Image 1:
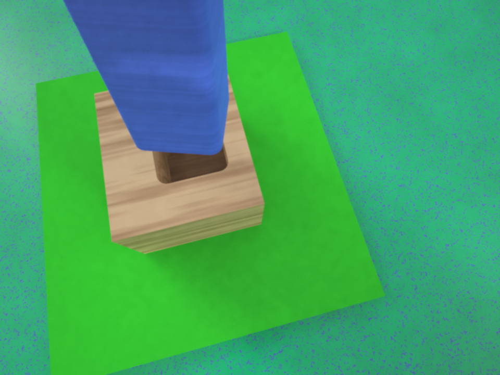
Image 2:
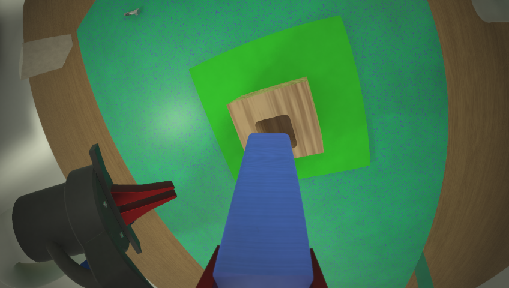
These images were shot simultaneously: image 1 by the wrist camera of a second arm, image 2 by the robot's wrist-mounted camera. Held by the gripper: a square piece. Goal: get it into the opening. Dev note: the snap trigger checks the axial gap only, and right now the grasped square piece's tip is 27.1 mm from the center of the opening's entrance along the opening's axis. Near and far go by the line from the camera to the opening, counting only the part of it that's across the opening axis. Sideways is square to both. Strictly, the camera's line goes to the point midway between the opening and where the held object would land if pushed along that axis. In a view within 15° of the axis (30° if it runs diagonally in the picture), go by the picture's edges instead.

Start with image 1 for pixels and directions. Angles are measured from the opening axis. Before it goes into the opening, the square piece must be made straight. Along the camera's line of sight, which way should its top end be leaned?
Toward the camera
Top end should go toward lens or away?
toward
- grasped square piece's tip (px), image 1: (184, 118)
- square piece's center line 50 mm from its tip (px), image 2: (267, 191)
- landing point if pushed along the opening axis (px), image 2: (274, 138)
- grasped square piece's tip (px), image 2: (268, 151)
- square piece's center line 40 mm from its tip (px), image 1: (160, 21)
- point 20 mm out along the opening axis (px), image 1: (178, 123)
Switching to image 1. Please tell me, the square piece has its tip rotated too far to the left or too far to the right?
Too far to the left.
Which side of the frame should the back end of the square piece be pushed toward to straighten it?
Left
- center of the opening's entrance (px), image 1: (187, 145)
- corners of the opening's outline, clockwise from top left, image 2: (253, 122), (288, 113), (298, 147), (264, 153)
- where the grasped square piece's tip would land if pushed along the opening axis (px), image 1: (195, 148)
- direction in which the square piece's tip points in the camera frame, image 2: [0.08, -0.43, 0.90]
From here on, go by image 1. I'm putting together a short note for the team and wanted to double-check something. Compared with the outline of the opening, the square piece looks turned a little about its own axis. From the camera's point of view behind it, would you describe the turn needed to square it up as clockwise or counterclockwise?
Counterclockwise
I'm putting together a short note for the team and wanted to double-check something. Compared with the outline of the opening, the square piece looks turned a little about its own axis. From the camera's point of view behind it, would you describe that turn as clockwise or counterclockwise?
Clockwise
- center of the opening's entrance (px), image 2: (276, 134)
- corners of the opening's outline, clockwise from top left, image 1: (147, 122), (214, 107), (230, 168), (158, 186)
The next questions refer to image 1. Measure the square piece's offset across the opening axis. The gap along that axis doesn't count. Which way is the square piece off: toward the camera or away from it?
Toward the camera, 3.2 mm.
